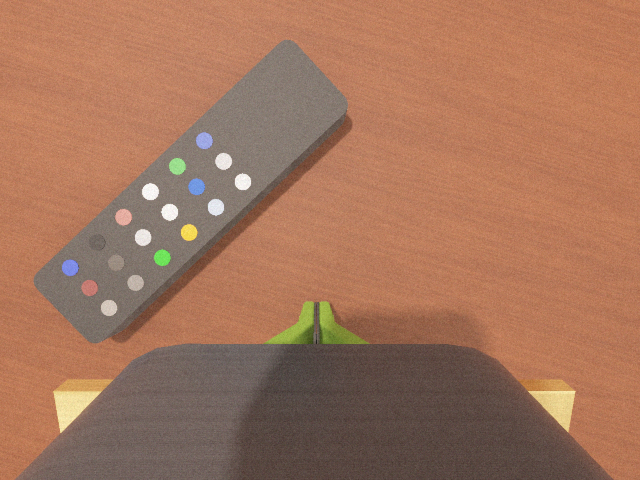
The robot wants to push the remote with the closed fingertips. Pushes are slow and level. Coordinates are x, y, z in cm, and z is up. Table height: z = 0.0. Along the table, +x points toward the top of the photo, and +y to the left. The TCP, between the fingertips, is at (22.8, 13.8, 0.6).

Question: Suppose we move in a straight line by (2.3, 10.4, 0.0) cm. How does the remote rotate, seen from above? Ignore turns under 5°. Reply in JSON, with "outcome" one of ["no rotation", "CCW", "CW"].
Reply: {"outcome": "CW"}

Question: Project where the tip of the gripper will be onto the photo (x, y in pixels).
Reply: (92, 269)

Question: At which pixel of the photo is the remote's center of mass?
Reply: (196, 195)

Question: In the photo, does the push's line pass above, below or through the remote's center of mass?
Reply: Below it

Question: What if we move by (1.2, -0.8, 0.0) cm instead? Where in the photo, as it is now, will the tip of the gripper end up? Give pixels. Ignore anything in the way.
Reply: (333, 292)
